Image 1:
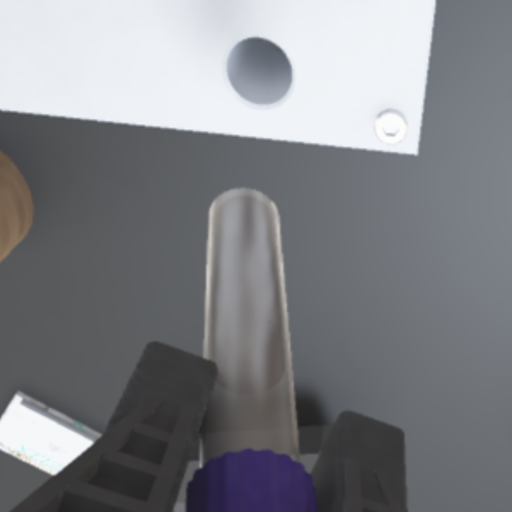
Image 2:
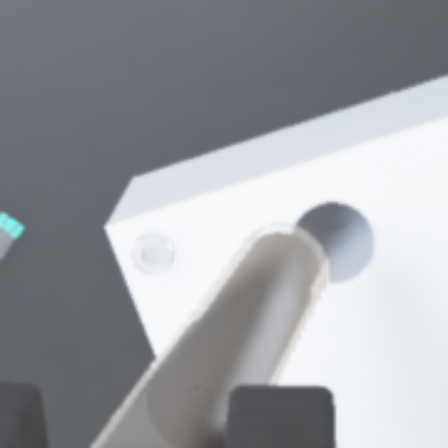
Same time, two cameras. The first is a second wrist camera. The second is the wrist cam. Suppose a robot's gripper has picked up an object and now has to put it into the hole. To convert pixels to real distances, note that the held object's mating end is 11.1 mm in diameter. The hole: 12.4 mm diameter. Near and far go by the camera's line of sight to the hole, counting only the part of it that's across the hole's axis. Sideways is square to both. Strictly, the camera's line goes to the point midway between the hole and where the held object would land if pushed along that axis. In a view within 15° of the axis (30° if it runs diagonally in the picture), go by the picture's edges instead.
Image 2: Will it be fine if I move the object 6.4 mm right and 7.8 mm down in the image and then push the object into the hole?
No. Tilt the object's rear end 11° right and 3° up in the image, pivoting on its tip. Then make that move, and slide it straight in.
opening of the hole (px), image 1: [258, 73]
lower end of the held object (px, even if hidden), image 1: [243, 216]
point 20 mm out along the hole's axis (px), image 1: [238, 116]
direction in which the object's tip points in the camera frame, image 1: [-0.13, -0.68, 0.72]
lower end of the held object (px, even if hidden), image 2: [283, 265]
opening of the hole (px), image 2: [332, 244]
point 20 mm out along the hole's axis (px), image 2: [335, 287]
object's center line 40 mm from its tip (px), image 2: [189, 421]
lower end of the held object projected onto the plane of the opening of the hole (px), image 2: [288, 191]
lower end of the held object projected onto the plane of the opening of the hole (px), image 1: [278, 124]
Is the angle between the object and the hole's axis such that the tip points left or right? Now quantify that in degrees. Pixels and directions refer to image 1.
left, 11°
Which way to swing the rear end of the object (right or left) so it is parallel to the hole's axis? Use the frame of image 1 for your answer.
left
